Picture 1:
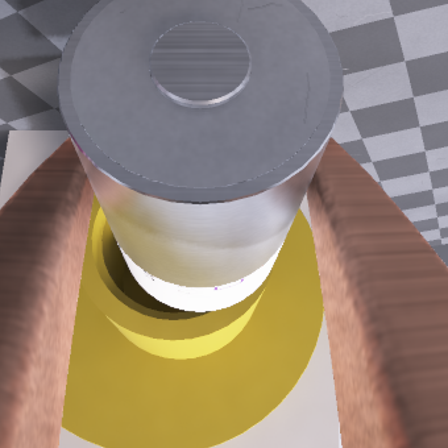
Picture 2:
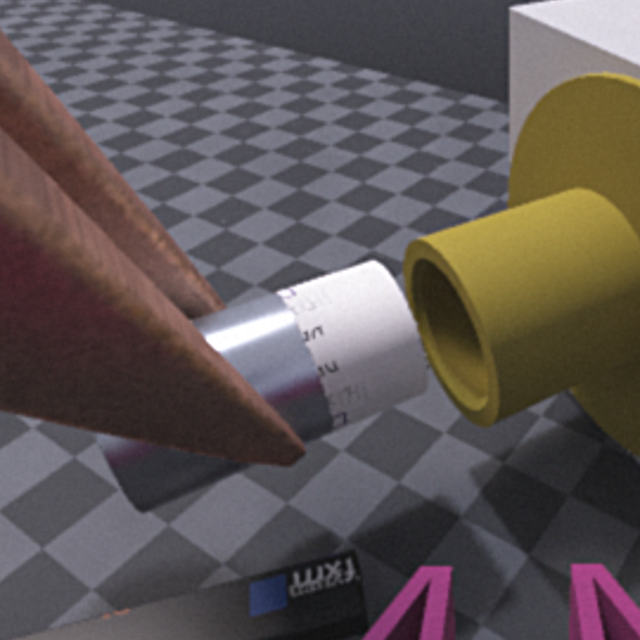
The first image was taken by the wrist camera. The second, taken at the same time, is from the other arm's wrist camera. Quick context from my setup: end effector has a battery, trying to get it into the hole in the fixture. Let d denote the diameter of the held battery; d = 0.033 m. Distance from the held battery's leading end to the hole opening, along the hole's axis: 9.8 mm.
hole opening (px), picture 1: [174, 237]
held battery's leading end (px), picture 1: [200, 234]
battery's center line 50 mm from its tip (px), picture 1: [200, 114]
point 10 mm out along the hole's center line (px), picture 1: [172, 223]
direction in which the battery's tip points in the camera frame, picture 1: [0.00, 0.46, 0.89]
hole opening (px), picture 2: [447, 335]
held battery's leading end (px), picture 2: [397, 328]
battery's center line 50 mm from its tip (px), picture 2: [170, 413]
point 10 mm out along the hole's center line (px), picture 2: [408, 350]
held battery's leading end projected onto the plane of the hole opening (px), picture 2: [434, 314]
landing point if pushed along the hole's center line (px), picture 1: [200, 248]

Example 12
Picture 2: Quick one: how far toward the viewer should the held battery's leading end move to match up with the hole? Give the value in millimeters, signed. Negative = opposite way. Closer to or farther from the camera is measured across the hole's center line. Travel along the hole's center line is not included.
+2.8

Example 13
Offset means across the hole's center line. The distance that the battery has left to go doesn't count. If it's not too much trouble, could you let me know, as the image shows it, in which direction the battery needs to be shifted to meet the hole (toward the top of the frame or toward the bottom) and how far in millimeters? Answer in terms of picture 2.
Toward the bottom of the frame, 5.8 mm

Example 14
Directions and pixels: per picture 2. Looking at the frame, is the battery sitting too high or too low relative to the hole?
Too high
